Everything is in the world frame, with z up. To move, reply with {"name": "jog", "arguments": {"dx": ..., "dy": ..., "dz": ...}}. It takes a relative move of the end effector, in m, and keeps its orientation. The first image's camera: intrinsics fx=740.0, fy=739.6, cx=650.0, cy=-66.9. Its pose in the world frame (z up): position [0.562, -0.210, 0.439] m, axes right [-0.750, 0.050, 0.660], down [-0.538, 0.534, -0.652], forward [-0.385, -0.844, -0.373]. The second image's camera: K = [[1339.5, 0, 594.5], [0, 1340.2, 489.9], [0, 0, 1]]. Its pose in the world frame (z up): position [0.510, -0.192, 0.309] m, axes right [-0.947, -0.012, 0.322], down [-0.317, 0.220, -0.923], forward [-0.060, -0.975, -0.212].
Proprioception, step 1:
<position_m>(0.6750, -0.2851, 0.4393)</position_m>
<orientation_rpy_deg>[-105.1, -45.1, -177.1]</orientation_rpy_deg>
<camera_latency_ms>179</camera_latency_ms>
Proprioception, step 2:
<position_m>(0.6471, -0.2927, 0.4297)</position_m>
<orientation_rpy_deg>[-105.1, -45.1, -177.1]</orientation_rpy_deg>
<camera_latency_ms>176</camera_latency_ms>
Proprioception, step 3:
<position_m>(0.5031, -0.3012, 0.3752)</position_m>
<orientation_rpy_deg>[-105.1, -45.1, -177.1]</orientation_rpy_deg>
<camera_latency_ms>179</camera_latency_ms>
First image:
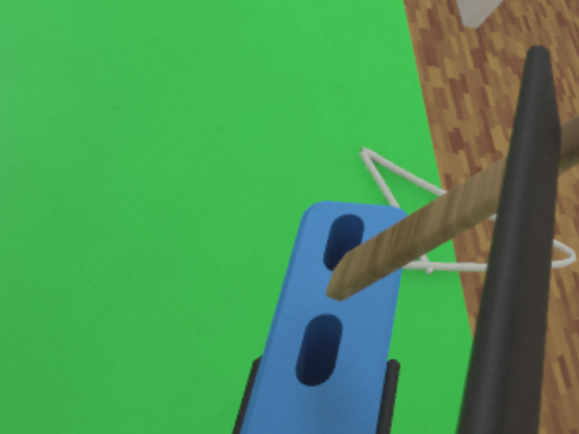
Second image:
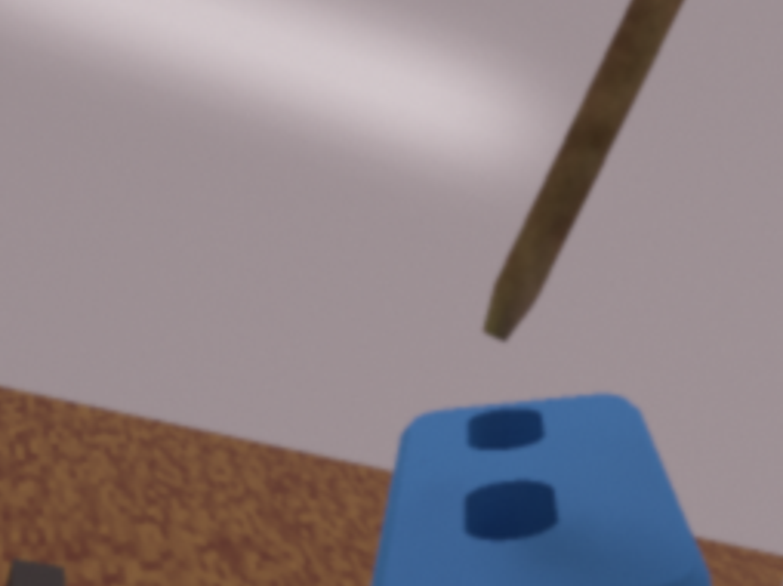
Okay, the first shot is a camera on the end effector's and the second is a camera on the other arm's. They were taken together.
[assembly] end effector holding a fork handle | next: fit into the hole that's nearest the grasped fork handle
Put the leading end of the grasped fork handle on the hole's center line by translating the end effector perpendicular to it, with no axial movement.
{"name": "jog", "arguments": {"dx": -0.0006, "dy": 0.0074, "dz": -0.0007}}
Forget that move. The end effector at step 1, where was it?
(0.6750, -0.2851, 0.4393)
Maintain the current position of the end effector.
{"name": "jog", "arguments": {"dx": 0.0000, "dy": 0.0000, "dz": 0.0000}}
